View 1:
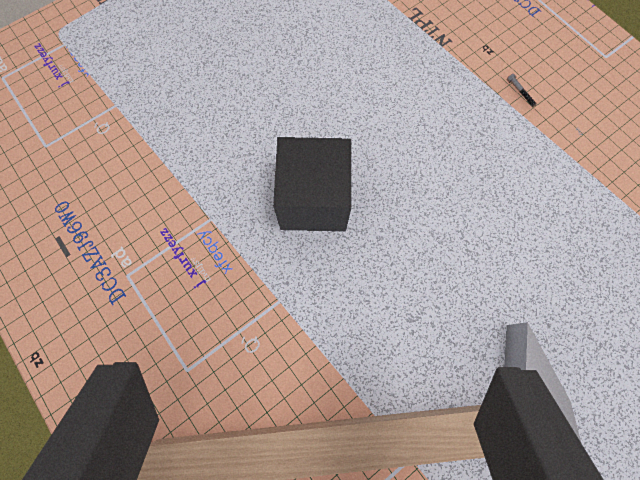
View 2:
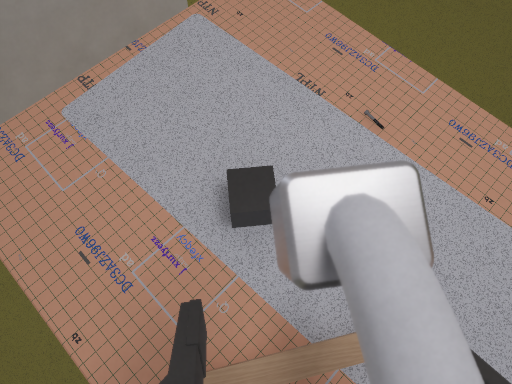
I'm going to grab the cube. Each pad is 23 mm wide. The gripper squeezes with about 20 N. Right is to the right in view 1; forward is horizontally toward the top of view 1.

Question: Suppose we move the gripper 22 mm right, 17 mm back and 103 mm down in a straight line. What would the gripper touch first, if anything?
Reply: Nothing
